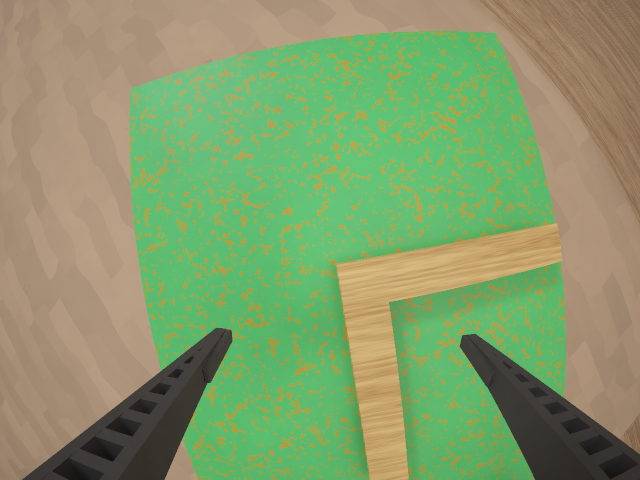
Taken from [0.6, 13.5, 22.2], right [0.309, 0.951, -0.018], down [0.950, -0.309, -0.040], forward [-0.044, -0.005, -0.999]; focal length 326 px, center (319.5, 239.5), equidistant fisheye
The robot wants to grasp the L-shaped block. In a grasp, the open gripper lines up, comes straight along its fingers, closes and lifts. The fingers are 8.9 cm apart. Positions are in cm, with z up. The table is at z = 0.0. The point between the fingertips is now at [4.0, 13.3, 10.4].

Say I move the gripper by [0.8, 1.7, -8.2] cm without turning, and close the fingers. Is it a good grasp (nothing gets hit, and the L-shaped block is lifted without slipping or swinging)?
Yes.

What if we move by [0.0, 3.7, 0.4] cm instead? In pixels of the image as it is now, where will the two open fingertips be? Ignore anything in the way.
[323, 310] and [537, 308]

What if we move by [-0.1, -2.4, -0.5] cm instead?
[183, 344] and [400, 357]

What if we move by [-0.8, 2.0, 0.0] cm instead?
[274, 301] and [498, 304]

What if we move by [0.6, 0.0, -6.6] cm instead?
[267, 317] and [419, 322]

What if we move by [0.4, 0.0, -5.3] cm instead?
[262, 318] and [424, 322]

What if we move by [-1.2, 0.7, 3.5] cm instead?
[205, 317] and [517, 322]

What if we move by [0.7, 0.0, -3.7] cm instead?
[257, 329] and [434, 333]
